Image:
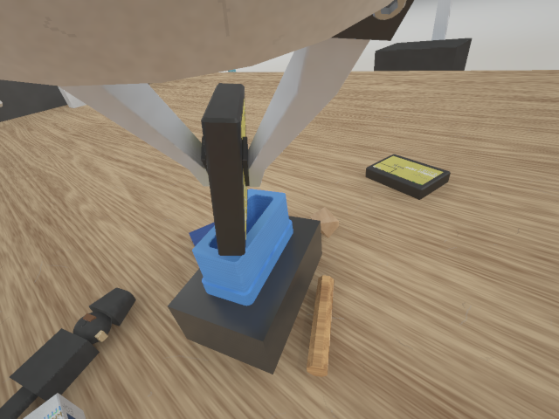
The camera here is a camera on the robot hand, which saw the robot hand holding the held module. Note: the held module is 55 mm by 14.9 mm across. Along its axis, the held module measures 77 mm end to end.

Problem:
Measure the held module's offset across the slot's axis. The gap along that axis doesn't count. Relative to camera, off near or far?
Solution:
Near

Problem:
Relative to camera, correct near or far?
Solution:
Far

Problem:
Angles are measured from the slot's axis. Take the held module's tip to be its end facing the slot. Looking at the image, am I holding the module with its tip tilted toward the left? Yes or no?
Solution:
Yes

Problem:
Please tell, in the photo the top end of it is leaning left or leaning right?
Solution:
right

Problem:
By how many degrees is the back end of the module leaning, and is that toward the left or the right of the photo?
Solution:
9°, toward the right.

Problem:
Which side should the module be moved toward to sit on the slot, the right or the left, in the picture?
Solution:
right

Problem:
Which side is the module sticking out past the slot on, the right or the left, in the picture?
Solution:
left

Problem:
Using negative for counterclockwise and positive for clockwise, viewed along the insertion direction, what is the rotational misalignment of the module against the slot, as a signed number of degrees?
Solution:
-27°

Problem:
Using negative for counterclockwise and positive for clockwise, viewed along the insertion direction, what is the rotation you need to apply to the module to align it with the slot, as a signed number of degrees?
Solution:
+27°

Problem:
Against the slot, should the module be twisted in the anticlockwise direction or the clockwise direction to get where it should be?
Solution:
clockwise

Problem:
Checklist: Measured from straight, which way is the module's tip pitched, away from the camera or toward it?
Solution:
The tip is pitched 6° away from the camera.

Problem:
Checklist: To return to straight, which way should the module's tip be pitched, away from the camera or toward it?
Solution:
The tip should be pitched 6° toward the camera.

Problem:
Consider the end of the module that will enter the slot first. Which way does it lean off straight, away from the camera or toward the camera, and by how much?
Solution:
Away from the camera, 6°
